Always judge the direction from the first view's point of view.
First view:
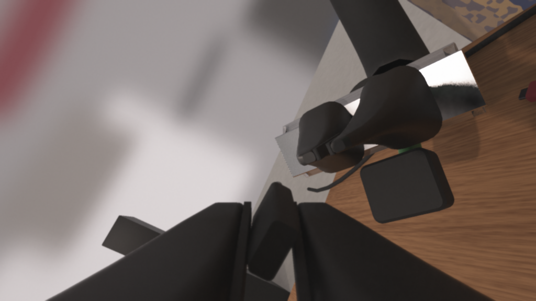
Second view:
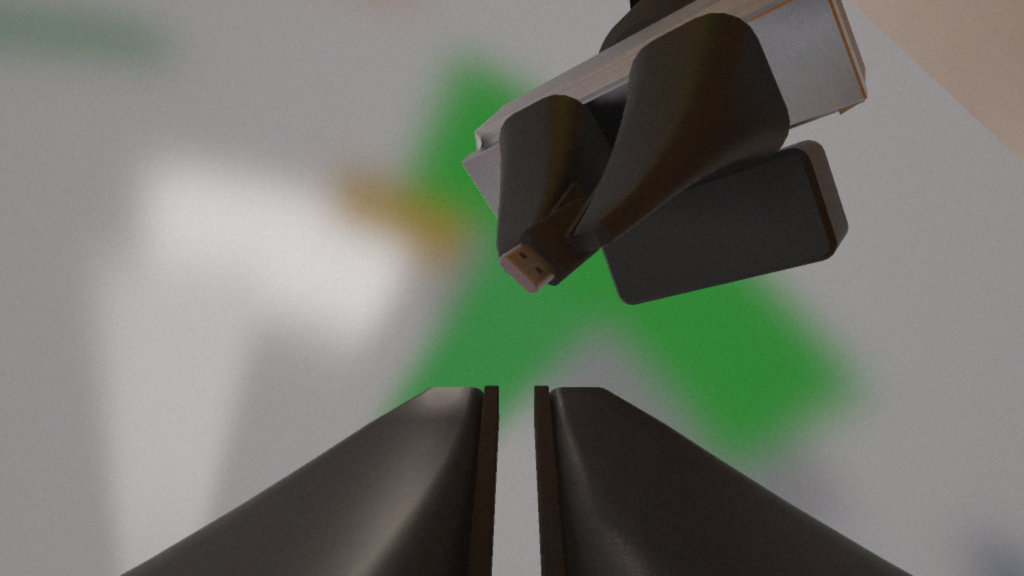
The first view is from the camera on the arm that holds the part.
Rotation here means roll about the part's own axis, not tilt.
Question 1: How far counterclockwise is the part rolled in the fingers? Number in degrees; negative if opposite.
-28
